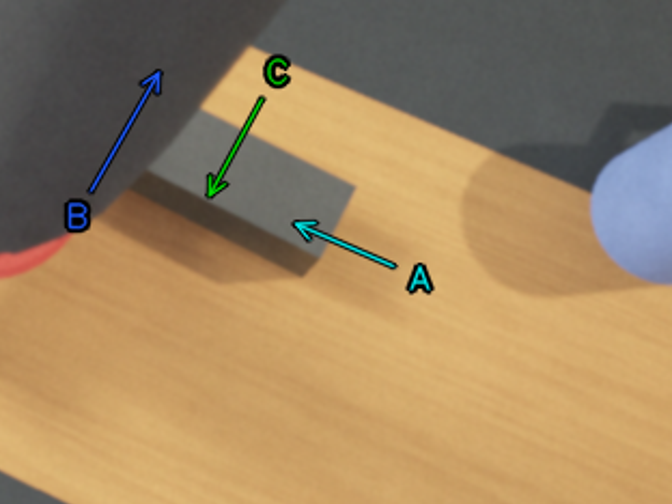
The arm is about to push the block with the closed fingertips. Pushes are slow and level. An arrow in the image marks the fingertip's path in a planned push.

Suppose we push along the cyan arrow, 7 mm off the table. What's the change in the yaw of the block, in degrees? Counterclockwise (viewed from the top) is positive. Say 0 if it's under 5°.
0
